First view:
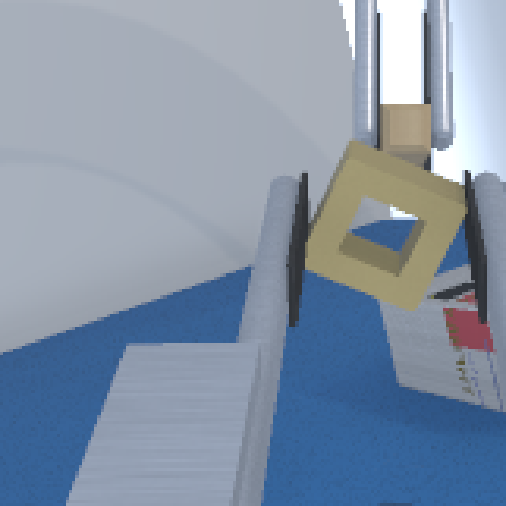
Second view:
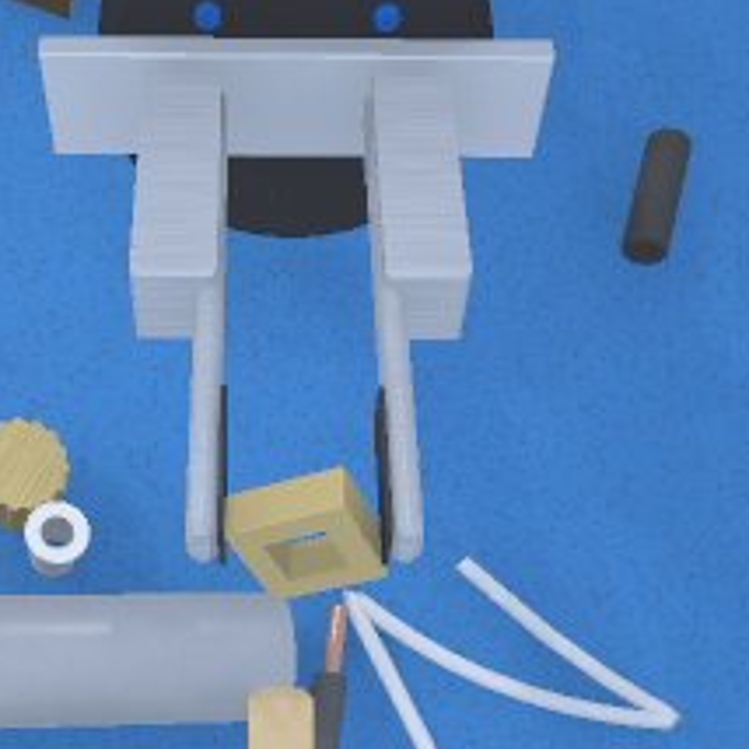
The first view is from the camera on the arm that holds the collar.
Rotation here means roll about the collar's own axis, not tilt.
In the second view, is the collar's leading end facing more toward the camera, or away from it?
Toward
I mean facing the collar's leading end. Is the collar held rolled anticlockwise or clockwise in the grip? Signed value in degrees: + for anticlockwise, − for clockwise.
25
